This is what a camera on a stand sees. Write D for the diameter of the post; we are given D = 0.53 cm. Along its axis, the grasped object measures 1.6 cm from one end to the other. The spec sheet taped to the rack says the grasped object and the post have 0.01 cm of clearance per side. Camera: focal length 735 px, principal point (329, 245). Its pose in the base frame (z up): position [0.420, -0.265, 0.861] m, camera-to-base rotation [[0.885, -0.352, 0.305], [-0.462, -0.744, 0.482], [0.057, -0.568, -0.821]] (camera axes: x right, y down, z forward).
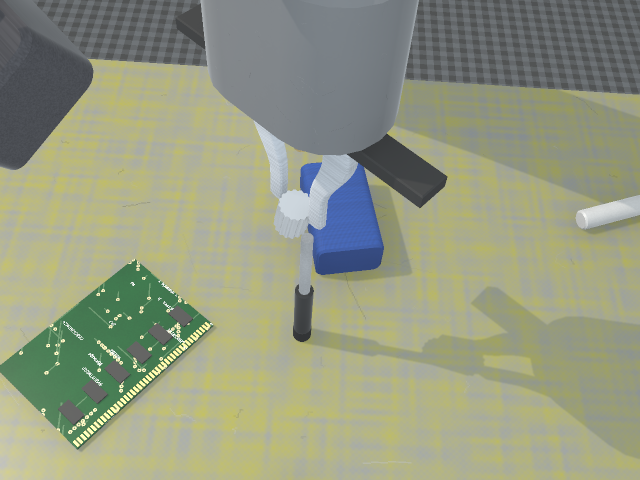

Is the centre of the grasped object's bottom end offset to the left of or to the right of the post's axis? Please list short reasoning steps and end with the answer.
Lower end at (290, 223), post at (307, 237)
Gap along the axis ≈ 1.6 mm
Pushed straight on, it lands at (290, 225)
Its miss has a component of 17.3 px left
Scale that way ≈ 2.36 px/mm
Offset = 17.3 / 2.36 = 7.3 mm
Answer: left

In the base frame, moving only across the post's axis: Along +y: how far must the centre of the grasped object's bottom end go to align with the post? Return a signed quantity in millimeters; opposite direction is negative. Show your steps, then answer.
Move right ≈ 7.3 mm, along [0.88, -0.47, 0.00]
Move to the far side ≈ -6.0 mm, along [0.47, 0.88, 0.00]
y: 7.3 × -0.47 + -6.0 × 0.88 = -8.7 mm
Answer: -8.7

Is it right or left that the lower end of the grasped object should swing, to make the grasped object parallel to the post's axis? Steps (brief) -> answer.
Lower end at (290, 223)
10 mm back along its center line: (293, 212)
If it were straight, that would be at (290, 209)
The difference has a component of 3.3 px right
At about 2.42 px/mm, that's 3.3 / 2.42 = 1.4 mm
Its back end leans asin(1.4 / 10) = 8° that way, so its lower end points left
Answer: right

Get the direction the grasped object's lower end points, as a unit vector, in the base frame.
[-0.05, 0.19, -0.98]

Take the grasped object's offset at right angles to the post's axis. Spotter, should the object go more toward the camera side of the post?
Yes

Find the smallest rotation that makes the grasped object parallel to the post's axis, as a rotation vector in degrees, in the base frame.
[-11, -3, 0]

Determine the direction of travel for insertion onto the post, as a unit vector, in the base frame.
[0.00, 0.00, -1.00]

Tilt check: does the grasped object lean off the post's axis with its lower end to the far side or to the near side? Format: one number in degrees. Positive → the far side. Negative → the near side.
8
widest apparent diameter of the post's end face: 13 px
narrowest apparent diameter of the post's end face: 10 px
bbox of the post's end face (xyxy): [300, 232, 313, 243]
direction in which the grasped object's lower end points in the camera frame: [-0.19, 0.43, 0.88]
